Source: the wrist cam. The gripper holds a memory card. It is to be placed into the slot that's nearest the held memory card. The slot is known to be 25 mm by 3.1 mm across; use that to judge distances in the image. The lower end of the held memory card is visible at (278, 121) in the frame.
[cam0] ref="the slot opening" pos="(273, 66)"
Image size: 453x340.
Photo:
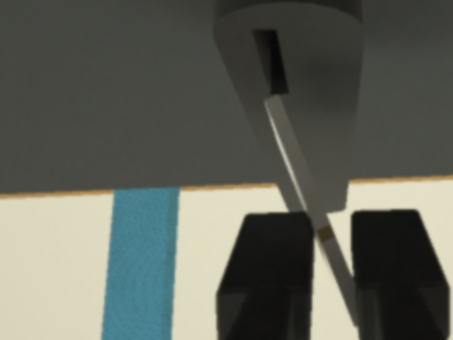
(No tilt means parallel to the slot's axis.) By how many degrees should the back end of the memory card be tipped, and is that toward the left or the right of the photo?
21°, toward the left.

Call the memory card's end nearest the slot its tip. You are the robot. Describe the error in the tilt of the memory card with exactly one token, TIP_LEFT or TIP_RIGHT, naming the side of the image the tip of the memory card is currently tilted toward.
TIP_LEFT

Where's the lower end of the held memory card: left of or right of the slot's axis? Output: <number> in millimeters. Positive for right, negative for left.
0.8

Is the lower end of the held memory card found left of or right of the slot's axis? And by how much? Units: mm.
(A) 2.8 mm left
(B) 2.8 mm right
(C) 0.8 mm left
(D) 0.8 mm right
D

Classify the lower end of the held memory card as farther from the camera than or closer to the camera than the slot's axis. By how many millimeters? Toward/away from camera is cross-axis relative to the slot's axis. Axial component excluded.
Farther, 10.6 mm

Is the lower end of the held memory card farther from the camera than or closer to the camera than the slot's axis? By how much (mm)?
Farther, 10.6 mm
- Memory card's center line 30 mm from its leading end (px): (353, 311)
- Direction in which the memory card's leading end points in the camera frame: [-0.39, -0.87, 0.31]
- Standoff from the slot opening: 5.0 mm
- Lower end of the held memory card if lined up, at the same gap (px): (272, 99)
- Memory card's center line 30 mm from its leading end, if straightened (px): (277, 328)
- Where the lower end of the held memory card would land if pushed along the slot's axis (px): (278, 90)
